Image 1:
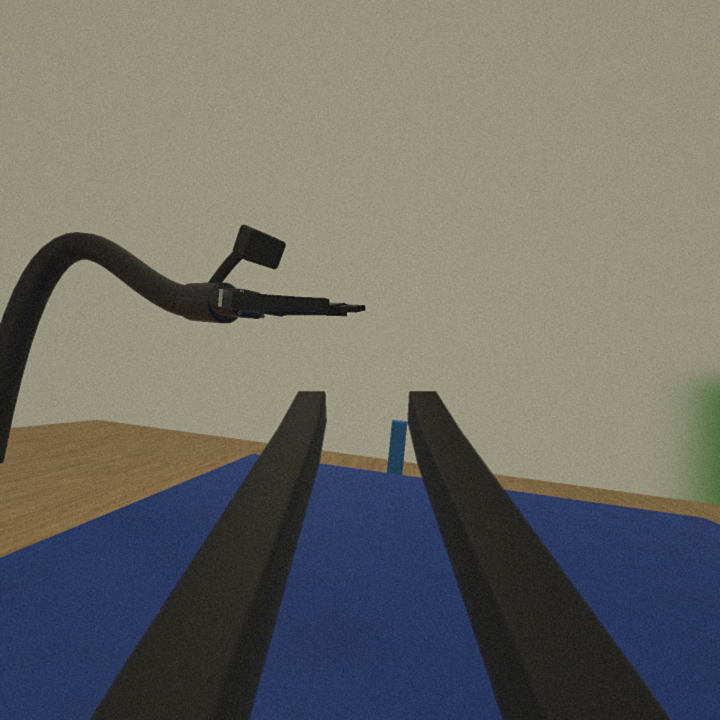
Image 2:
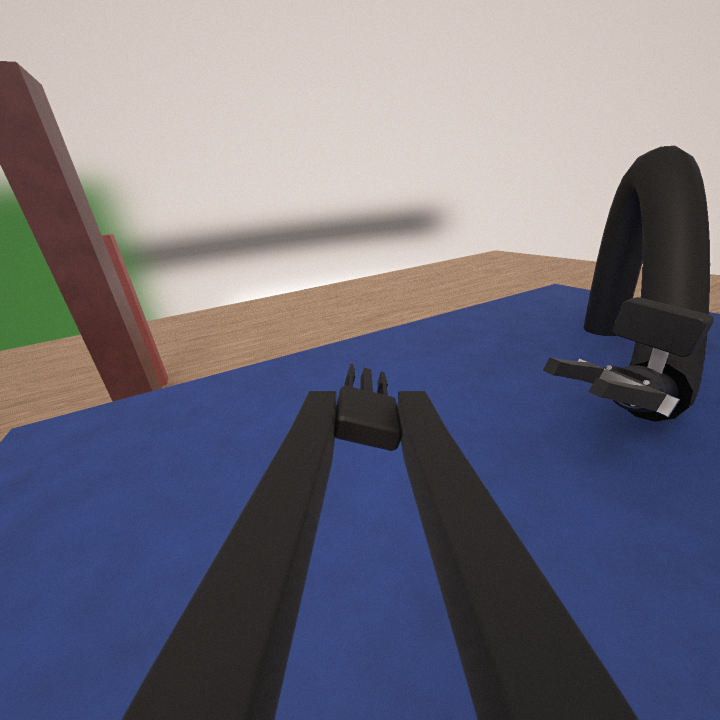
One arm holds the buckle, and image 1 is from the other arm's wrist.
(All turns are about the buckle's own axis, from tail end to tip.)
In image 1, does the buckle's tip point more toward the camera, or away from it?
toward
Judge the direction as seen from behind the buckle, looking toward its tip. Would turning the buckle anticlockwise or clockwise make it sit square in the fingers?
anticlockwise
